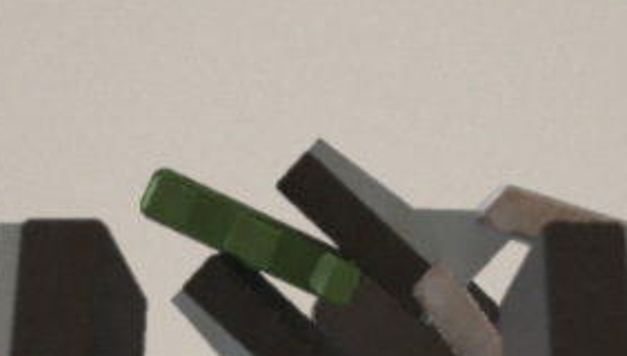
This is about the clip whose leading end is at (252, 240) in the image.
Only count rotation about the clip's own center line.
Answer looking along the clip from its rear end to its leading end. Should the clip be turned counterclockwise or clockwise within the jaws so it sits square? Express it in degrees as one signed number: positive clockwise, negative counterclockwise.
-18
